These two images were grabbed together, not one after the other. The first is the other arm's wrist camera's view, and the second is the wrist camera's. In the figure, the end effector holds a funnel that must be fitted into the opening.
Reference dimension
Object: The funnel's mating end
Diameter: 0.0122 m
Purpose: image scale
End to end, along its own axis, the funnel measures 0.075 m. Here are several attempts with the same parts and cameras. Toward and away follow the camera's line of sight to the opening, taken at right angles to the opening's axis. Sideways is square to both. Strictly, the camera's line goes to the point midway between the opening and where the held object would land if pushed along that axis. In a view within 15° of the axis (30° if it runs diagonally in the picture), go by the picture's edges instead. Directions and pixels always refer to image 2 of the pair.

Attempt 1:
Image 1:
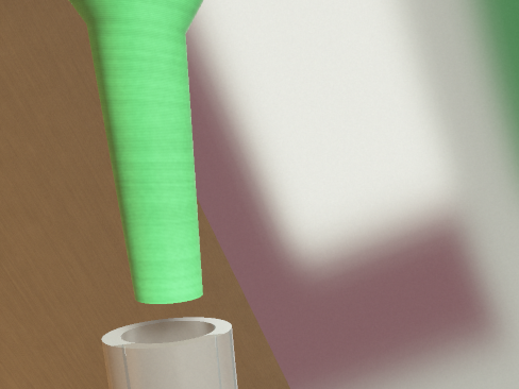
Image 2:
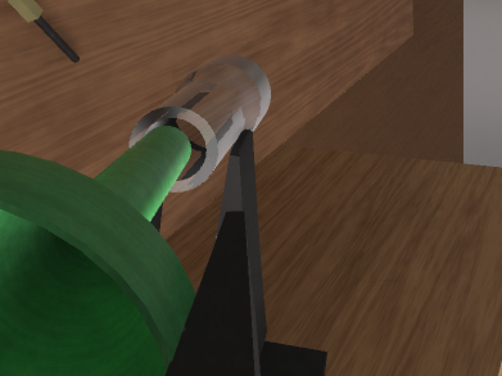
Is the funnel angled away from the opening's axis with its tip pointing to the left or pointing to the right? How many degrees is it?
1° left

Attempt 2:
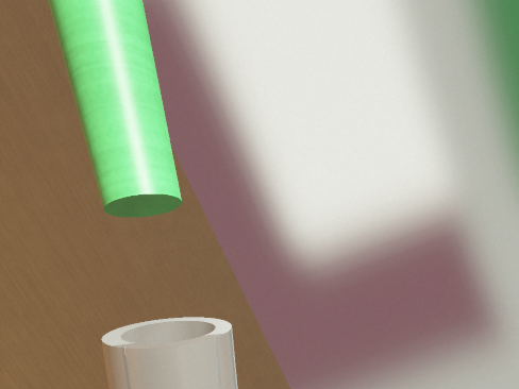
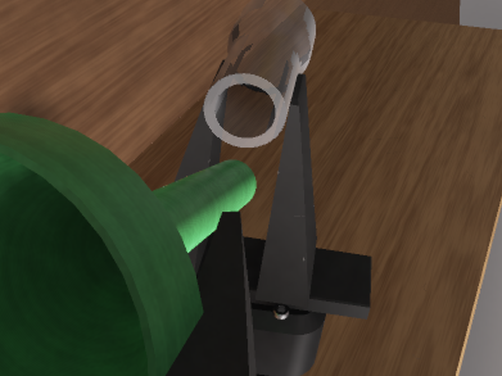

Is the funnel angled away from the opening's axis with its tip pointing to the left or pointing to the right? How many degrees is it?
16° right
